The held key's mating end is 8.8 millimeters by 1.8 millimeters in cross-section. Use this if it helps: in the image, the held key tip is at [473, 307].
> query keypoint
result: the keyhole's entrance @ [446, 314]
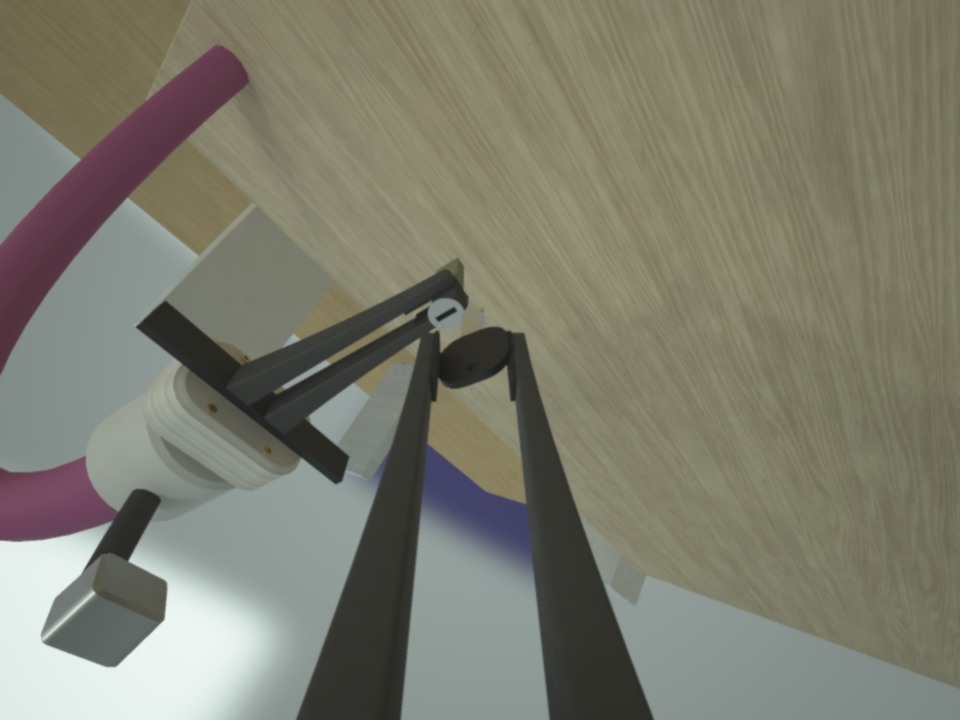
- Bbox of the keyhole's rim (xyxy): [434, 306, 457, 322]
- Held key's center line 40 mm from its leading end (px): [474, 369]
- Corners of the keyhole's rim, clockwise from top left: [434, 317], [454, 306], [457, 311], [438, 322]
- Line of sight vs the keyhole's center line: 30.3°
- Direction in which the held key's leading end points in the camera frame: [-0.03, -0.60, 0.80]
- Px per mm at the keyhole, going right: 2.5
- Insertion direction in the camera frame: [-0.03, -0.60, 0.80]
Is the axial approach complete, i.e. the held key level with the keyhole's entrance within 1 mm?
No
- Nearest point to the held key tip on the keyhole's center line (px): [445, 327]
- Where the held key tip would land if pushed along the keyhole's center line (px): [473, 294]
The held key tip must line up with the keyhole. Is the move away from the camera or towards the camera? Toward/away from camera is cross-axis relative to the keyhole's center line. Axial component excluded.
Away
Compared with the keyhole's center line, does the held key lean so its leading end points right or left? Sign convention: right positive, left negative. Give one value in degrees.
0.0
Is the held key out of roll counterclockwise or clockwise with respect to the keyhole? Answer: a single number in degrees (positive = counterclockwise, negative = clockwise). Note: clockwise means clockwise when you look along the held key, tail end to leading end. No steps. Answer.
-8.7
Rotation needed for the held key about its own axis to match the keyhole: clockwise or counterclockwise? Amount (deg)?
Counterclockwise, 8.7°
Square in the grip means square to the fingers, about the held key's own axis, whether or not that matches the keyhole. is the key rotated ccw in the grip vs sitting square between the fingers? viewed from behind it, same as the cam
yes
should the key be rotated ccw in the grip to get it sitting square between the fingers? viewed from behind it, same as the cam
no
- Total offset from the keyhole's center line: 14 mm
